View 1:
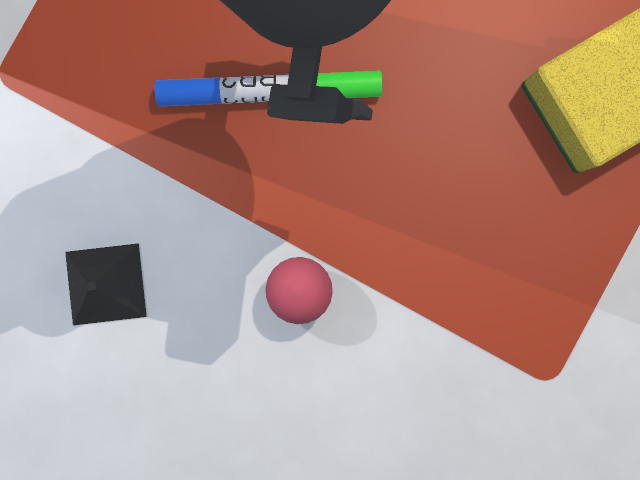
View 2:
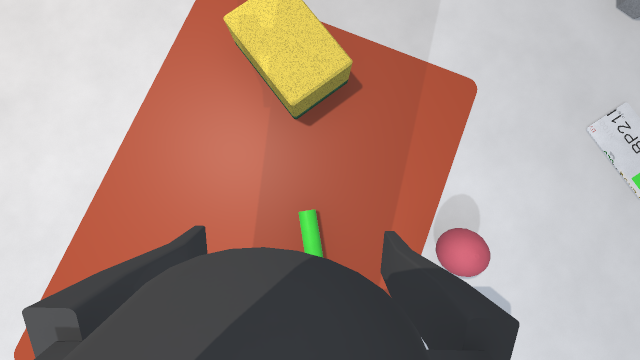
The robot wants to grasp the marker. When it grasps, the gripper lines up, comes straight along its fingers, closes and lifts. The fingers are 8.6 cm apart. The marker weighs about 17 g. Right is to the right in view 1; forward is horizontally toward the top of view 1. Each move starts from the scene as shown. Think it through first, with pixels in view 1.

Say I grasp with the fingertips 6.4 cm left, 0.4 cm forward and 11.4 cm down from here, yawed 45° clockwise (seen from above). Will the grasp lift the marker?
Open fingertips: (197, 115) and (305, 37)
Their height above the table: -0.4 cm
Way in: a finger hits the marker at (167, 88).
Answer: No.

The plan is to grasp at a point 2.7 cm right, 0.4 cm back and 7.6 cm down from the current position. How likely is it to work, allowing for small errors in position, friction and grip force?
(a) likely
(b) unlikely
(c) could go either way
Open fingertips: (390, 144) and (411, 0)
Their height above the table: 3.4 cm
Way in: clear.
Between the pads: nothing. They close 4.2 cm to the side of it.
Answer: b

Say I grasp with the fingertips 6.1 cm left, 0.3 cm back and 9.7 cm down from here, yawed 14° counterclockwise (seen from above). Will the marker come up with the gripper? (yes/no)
Open fingertips: (248, 11) and (261, 148)
Their height above the table: 1.3 cm
Way in: clear.
The fingers overlap it by 0.7 cm from their tips.
Width at the pads: 1.5 cm
Once gripped, the pads press on it about 15° from head-on.
Weight: about 17 g
Center of mass: (268, 88)
The pads can hold that.
Answer: yes

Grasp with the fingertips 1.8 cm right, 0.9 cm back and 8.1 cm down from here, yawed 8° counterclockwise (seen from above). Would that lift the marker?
Open fingertips: (383, 155) and (383, 12)
Their height above the table: 2.9 cm
Way in: clear.
Between the pads: nothing. They close 1.0 cm short of it.
Answer: No

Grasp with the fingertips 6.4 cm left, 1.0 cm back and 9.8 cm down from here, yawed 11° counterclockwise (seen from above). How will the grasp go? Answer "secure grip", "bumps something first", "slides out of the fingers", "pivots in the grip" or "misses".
Open fingertips: (246, 23) and (251, 161)
Their height above the table: 1.2 cm
Way in: clear.
The fingers overlap it by 0.8 cm from their tips.
Width at the pads: 1.5 cm
Once gripped, the pads press on it about 5° from head-on.
Weight: about 17 g
Center of mass: (268, 88)
The pads can hold that.
Answer: secure grip
